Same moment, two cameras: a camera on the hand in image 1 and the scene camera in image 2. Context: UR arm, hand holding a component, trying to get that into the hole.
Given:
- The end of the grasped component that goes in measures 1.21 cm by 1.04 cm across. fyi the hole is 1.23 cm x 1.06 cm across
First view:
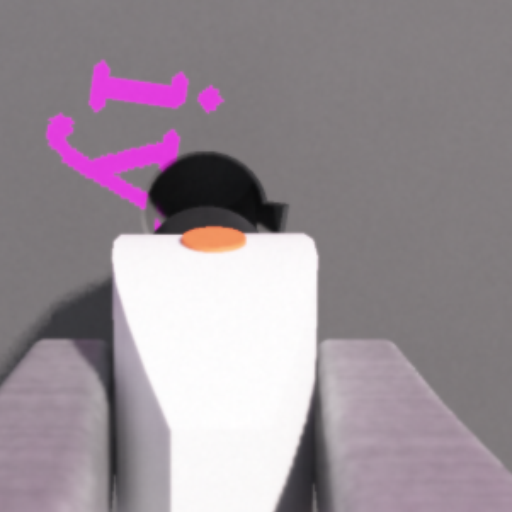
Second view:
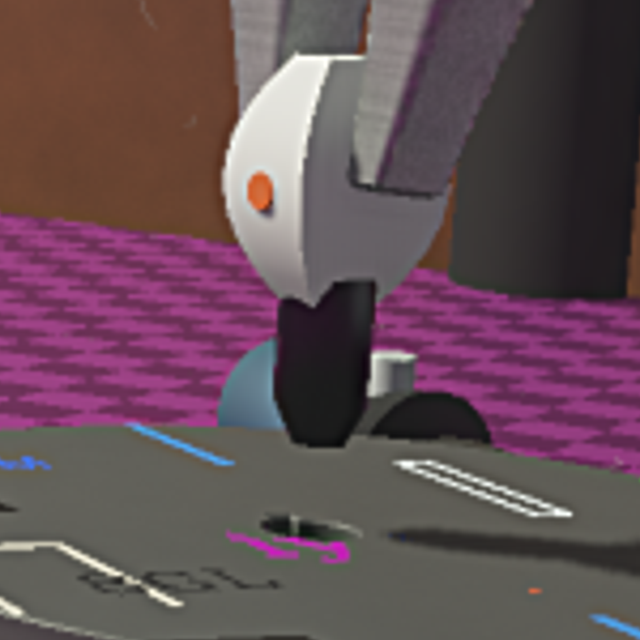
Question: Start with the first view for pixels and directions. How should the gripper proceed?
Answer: Roll the component 9 degrees clockwise, as seen from its tail end. Then slide it straight in.

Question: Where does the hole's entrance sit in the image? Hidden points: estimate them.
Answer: x=204, y=212

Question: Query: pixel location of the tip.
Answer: x=205, y=249

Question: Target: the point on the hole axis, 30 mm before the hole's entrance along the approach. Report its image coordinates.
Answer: x=207, y=345

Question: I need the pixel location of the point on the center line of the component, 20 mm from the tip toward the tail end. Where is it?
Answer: x=210, y=344

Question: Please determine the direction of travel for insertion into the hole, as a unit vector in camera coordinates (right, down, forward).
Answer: [-0.01, -0.22, 0.98]

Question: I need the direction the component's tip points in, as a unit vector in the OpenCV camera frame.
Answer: [-0.03, -0.22, 0.98]

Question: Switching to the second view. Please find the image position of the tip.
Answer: x=318, y=443

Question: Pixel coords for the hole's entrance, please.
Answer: x=311, y=529

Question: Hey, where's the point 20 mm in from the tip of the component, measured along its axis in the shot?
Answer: x=331, y=265

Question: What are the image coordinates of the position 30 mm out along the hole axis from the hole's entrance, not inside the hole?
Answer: x=332, y=262

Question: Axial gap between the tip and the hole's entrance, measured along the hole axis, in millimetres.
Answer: 9.7 mm

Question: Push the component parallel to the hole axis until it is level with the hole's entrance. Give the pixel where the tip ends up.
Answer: x=311, y=529

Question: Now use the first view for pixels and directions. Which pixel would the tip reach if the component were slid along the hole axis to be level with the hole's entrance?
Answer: x=204, y=212

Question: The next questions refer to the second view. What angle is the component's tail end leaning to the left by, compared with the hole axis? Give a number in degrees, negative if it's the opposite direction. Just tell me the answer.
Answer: 0

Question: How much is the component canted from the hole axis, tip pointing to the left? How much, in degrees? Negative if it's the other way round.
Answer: 0

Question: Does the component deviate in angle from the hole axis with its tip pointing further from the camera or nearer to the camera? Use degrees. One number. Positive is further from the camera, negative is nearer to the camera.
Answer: -1

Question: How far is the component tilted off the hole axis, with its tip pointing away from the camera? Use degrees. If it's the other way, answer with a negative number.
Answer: -1

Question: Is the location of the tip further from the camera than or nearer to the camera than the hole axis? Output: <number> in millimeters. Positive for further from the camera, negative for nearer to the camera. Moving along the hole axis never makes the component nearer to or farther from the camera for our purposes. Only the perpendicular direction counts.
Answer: 0.0
